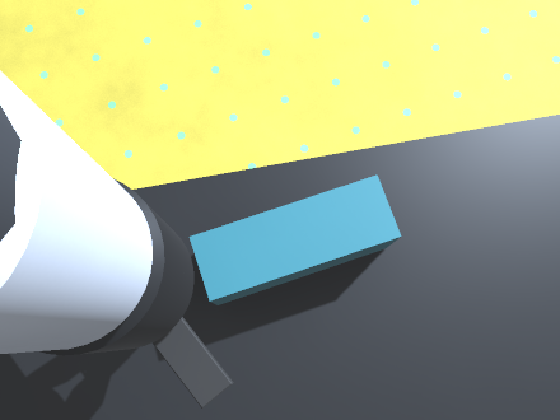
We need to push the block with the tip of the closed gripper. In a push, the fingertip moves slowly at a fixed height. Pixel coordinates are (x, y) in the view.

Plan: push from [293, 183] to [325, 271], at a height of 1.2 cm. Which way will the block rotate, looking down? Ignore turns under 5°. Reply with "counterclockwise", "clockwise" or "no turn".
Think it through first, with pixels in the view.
In the view, it goes mostly down.
The center of mass is at [293, 243].
The push's line passes right of the center of mass.
Pushing down, right of the center of mass, turns it clockwise.
Answer: clockwise
